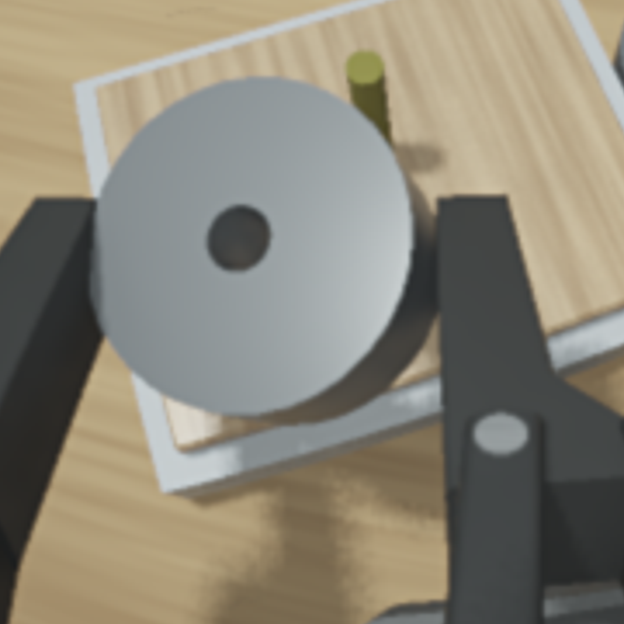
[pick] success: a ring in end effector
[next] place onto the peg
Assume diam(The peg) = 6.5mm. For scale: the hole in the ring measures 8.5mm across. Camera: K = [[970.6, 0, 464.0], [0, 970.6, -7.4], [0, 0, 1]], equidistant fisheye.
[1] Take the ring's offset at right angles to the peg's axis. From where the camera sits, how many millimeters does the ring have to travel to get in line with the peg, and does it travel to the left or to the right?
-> 18 mm, to the right

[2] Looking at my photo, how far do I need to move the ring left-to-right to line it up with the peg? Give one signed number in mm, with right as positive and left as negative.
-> +18 mm

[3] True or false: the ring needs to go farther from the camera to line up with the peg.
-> True

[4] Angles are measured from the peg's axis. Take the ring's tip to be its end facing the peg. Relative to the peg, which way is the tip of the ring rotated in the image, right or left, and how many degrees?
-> Right, 12 degrees

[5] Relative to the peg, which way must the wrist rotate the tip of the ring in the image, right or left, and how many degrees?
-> Left, 12 degrees
